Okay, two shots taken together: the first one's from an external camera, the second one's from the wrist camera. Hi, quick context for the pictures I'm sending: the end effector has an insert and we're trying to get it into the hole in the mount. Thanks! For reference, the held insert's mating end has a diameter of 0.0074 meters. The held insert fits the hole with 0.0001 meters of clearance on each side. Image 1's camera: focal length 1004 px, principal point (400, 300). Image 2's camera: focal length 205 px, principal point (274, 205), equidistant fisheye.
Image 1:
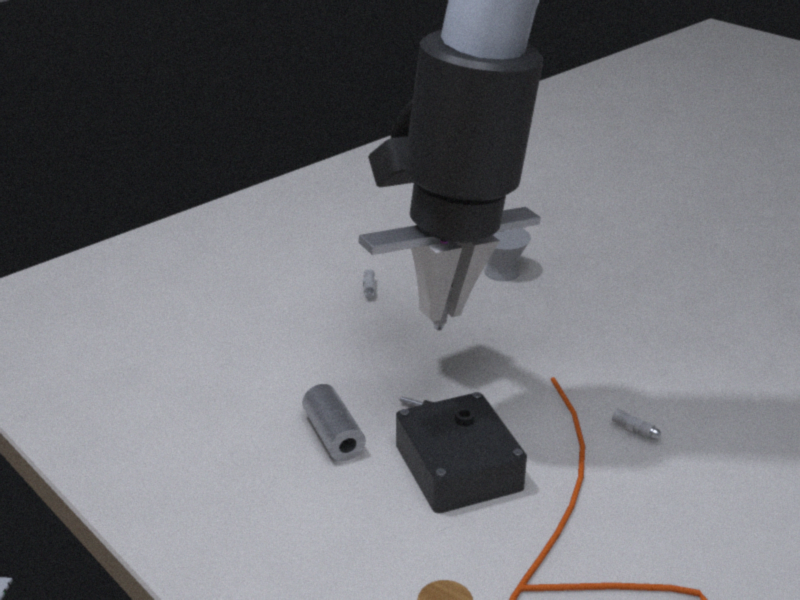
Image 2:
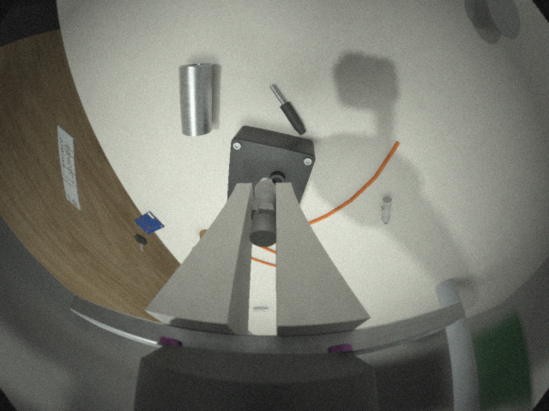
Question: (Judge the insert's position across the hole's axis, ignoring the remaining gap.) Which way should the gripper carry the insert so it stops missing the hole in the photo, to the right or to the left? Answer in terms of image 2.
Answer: It should carry it to the right.

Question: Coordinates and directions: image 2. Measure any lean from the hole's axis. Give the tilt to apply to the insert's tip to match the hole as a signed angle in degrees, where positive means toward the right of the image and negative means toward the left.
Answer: +7°

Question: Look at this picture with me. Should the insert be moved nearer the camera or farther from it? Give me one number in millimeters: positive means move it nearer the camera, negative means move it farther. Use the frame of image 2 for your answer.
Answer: -32.0 mm

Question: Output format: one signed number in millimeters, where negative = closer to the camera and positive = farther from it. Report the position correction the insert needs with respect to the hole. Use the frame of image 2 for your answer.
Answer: 32.0

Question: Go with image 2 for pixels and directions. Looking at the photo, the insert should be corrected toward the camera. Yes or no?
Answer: No
